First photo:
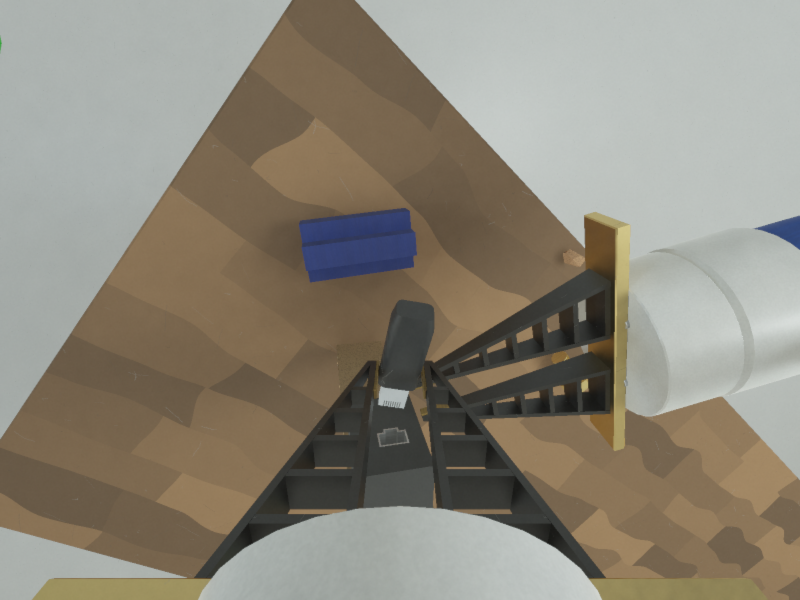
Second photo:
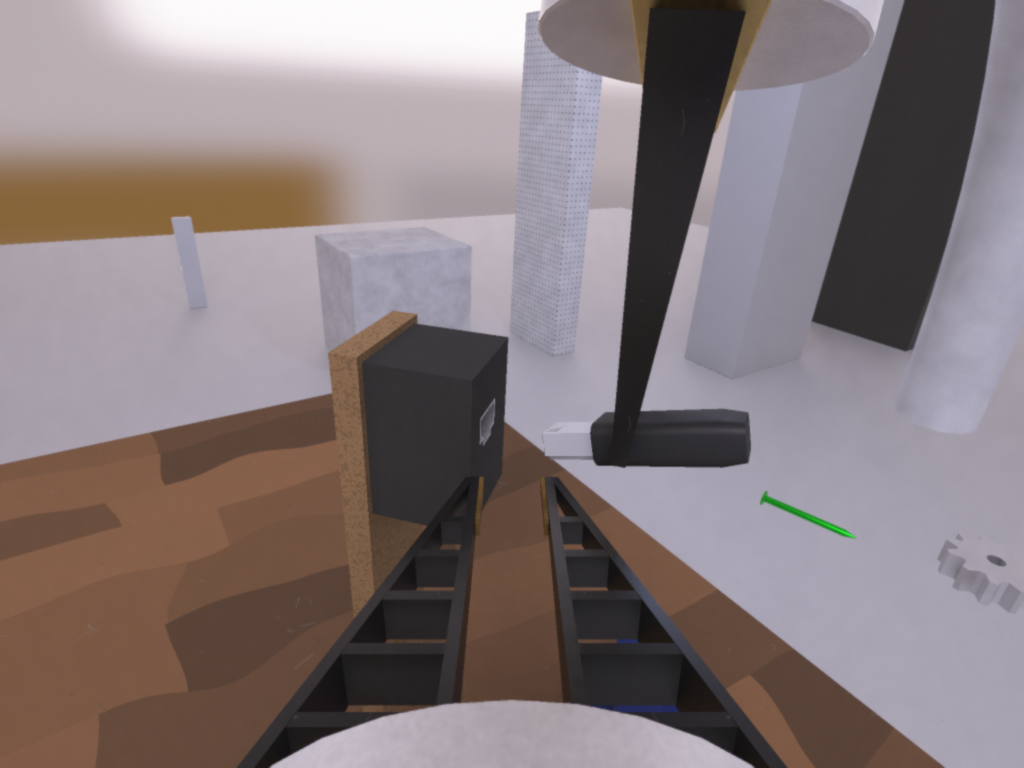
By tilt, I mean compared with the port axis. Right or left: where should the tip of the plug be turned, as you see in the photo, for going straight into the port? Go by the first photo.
right
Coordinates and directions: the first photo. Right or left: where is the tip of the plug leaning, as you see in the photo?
left
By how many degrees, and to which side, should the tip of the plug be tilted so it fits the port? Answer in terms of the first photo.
10° to the right
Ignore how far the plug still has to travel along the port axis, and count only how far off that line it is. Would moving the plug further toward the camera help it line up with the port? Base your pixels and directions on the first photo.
Yes
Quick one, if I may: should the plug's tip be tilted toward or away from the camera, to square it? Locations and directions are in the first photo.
Toward
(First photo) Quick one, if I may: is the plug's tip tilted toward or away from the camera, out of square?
Away
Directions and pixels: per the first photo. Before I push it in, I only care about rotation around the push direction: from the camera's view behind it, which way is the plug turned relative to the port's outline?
Clockwise
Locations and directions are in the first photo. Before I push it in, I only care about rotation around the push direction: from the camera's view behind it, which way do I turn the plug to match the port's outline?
Counterclockwise
